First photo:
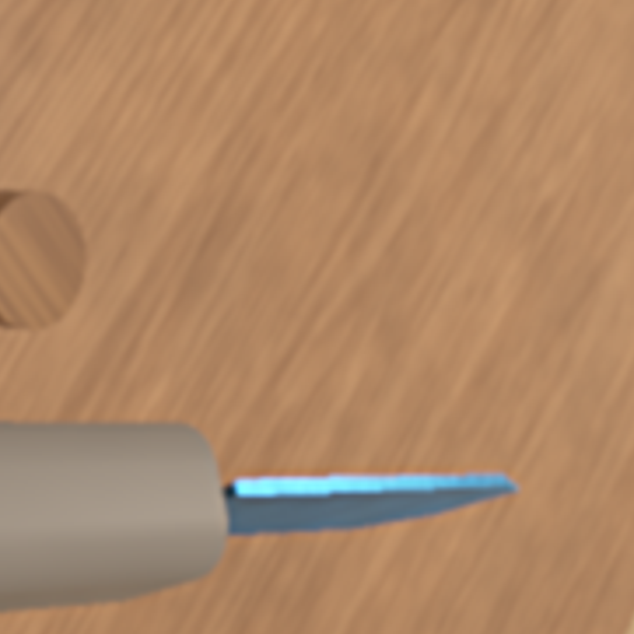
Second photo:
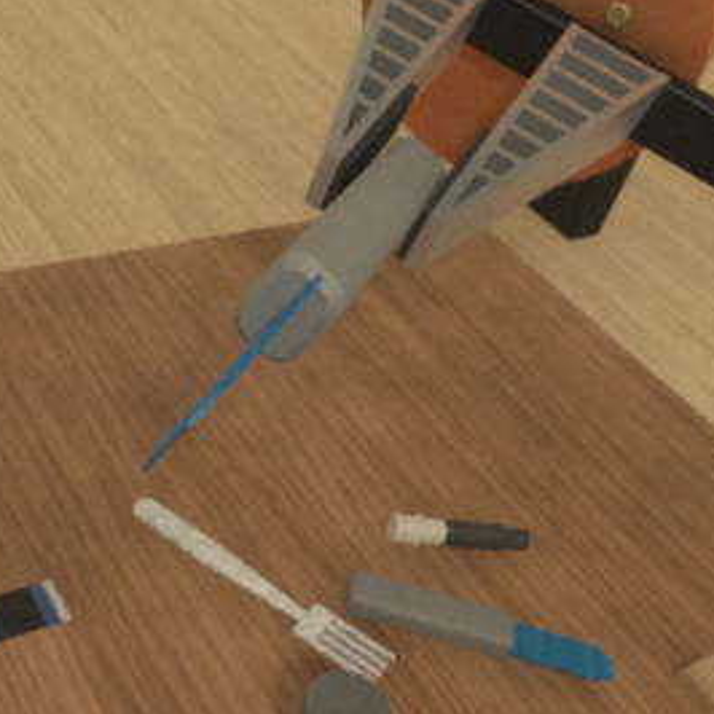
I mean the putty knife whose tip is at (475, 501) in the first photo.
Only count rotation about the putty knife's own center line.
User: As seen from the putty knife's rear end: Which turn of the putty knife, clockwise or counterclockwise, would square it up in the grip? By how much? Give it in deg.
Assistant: 14 degrees clockwise
